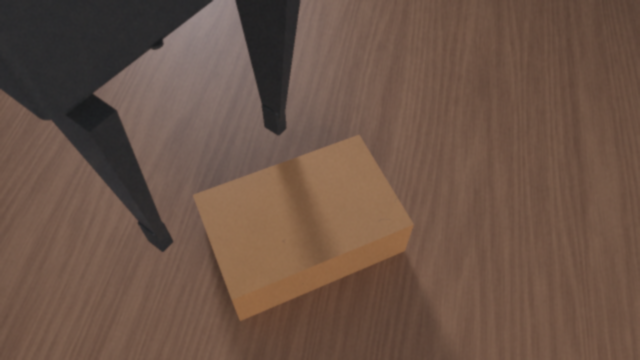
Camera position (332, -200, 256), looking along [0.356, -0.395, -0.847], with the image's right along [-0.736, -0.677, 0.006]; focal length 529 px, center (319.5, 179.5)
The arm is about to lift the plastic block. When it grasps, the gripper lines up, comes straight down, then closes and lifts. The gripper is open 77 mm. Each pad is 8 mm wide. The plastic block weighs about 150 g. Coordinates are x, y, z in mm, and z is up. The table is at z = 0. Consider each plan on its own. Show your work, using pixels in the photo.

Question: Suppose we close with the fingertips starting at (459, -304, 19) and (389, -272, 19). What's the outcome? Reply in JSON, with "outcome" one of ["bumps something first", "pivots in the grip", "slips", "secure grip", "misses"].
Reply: Open fingertips: (274, 158) and (331, 282)
Their height above the table: 19 mm
Way in: clear.
The fingers overlap it by 11 mm from their tips.
Width at the pads: 58 mm
Once gripped, the pads press on it head-on.
Weight: about 150 g
Center of mass: (302, 223), 0 mm horizontally from the middle of where it's gripped
The pads can hold that.
Answer: {"outcome": "secure grip"}

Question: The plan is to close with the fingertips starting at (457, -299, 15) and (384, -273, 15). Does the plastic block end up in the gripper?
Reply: Open fingertips: (270, 170) and (340, 289)
Their height above the table: 15 mm
Way in: clear.
The fingers overlap it by 15 mm from their tips.
Width at the pads: 59 mm
Once gripped, the pads press on it head-on.
Weight: about 150 g
Center of mass: (302, 223), 0 mm horizontally from the middle of where it's gripped
The pads can hold that.
Answer: Yes.
